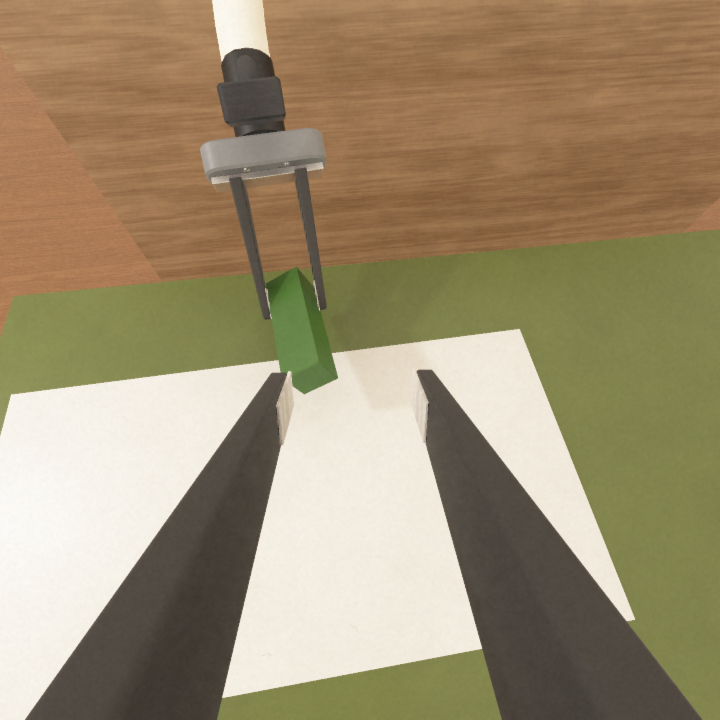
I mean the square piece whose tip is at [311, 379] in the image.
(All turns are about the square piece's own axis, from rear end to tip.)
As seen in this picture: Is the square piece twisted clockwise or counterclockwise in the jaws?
counterclockwise
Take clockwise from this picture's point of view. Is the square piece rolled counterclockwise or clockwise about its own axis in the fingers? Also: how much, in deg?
counterclockwise, 24°
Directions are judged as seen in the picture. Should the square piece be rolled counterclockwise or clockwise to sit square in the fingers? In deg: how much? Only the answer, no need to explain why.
clockwise, 24°
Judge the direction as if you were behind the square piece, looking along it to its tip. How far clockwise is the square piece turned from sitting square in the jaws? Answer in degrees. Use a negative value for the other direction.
24
